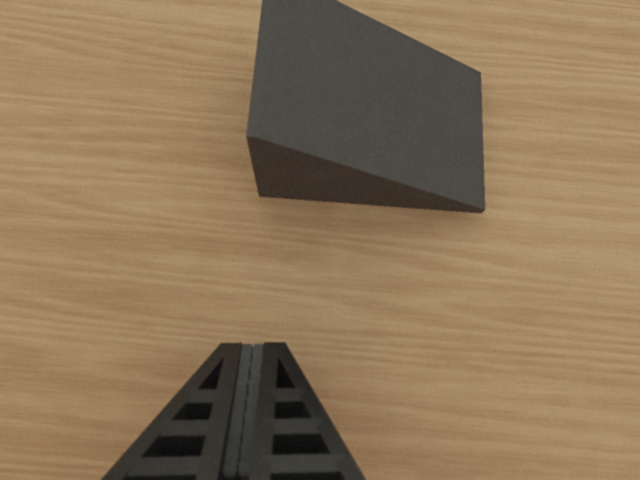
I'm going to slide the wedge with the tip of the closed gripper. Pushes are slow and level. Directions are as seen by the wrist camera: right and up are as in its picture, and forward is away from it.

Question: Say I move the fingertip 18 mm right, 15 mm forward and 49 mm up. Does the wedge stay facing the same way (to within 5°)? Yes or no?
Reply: Yes

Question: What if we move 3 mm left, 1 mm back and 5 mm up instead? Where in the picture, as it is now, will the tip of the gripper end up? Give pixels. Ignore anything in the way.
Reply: (241, 347)

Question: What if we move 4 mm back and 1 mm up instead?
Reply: (252, 369)

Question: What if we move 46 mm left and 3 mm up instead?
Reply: (54, 357)
